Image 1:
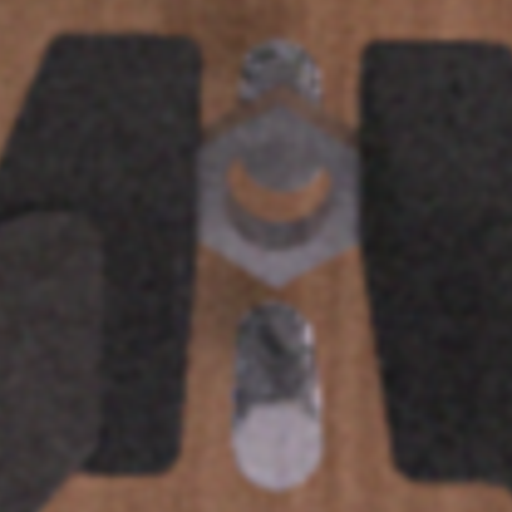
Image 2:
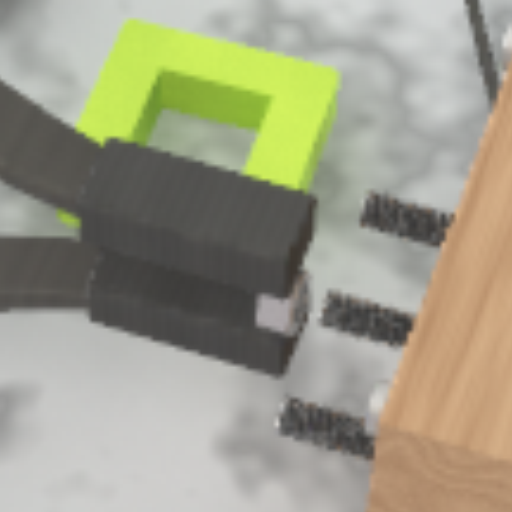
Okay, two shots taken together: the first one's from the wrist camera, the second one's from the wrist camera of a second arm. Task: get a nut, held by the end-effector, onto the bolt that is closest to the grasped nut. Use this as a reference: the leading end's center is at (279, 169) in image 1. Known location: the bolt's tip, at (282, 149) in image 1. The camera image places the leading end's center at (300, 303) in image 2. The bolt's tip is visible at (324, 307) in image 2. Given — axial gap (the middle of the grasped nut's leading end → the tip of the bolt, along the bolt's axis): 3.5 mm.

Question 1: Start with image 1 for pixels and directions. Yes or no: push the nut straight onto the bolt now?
Yes. It's lined up and straight, so slide it straight on.
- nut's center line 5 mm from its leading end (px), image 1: (277, 195)
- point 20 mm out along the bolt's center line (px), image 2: (193, 269)
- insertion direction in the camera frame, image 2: [0.95, 0.29, -0.12]
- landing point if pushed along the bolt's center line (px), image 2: (323, 309)
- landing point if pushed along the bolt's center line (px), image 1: (278, 152)
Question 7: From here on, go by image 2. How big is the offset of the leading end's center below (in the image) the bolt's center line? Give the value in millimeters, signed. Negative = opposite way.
0.3
